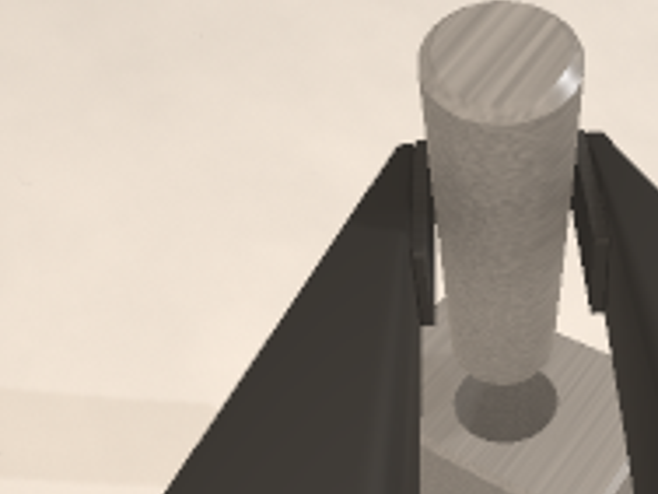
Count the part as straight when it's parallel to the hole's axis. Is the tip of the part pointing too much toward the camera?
No

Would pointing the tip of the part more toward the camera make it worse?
No

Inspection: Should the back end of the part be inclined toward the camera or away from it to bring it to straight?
The back end should be inclined 18° away from the camera.

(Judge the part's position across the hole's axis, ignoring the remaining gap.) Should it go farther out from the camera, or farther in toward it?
Farther in toward the camera, 7 mm.
